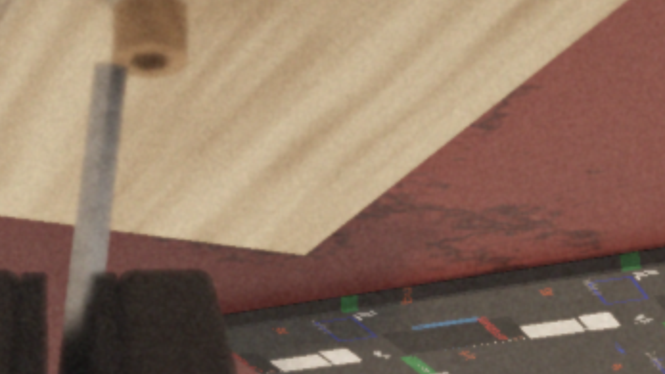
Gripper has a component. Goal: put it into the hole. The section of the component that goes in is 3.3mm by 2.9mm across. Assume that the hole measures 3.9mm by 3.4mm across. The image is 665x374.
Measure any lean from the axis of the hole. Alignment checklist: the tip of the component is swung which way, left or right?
right
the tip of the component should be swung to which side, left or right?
left
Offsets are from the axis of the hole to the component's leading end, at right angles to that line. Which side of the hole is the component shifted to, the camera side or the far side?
The camera side, 2.3 mm.
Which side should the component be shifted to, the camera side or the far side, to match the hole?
The far side, 2.3 mm.
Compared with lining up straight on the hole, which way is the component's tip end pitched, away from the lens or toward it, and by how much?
Toward the lens, 11°
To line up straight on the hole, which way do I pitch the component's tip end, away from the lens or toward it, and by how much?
Away from the lens, 11°
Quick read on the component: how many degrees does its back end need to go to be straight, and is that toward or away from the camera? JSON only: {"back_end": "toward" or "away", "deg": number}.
{"back_end": "toward", "deg": 11}
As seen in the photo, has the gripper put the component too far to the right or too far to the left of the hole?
It has put it too far to the left.
